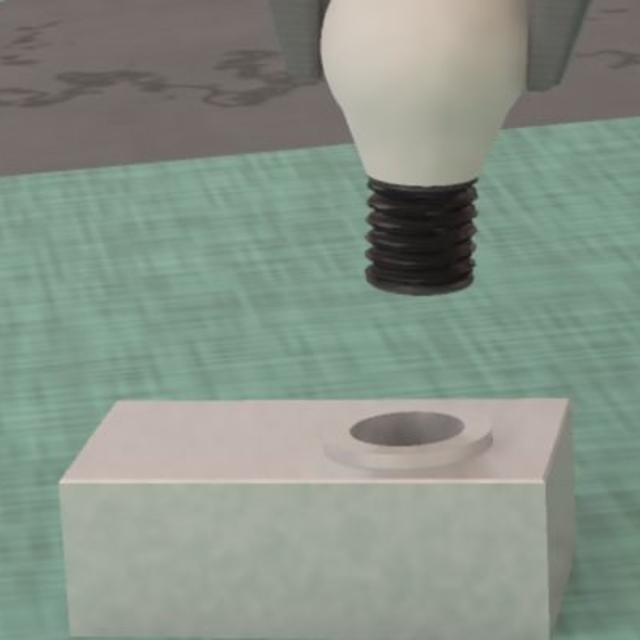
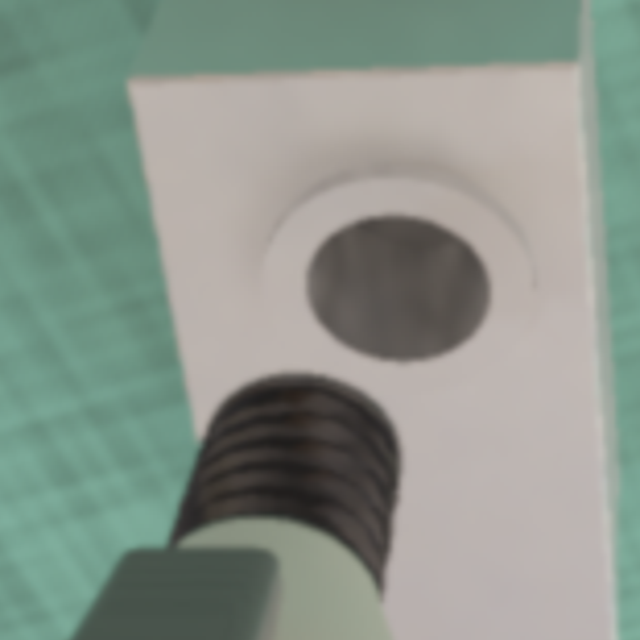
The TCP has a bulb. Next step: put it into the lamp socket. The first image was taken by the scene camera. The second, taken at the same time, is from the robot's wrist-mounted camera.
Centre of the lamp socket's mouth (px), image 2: [398, 290]
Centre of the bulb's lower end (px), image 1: [419, 281]
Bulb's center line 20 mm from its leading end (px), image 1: [423, 152]
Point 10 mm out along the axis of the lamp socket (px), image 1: [404, 365]
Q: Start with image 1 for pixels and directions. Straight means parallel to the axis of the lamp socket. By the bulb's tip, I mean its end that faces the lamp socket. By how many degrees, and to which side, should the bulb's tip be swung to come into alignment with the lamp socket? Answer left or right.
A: 4 degrees, right
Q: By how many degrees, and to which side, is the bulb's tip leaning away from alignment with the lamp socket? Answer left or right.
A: 4 degrees, left
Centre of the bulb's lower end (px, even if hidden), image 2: [304, 449]
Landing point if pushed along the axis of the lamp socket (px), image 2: [343, 274]
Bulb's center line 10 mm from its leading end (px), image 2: [282, 540]
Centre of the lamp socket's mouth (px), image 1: [407, 428]
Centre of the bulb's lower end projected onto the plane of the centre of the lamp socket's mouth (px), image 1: [425, 418]
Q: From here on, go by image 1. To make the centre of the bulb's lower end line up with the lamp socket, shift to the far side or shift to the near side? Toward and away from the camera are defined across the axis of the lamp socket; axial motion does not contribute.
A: Near side
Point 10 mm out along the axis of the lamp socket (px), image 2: [385, 366]
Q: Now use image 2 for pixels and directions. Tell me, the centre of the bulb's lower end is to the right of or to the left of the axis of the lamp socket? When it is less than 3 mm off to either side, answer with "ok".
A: Left
